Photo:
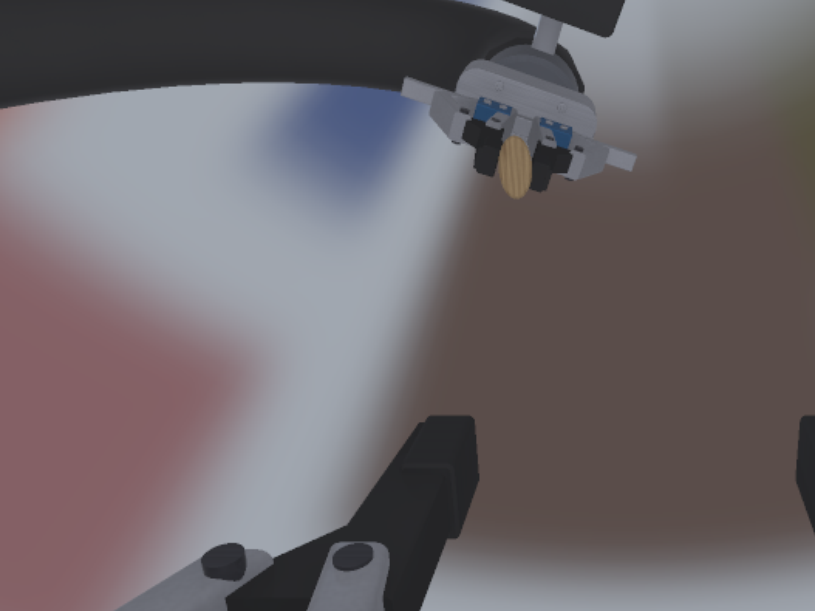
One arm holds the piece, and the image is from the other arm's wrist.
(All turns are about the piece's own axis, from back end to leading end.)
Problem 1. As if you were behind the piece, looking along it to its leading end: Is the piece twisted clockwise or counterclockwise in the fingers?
clockwise
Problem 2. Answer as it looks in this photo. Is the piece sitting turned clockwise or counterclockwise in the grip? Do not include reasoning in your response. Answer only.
counterclockwise
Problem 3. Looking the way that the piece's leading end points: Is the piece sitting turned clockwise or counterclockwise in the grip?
clockwise
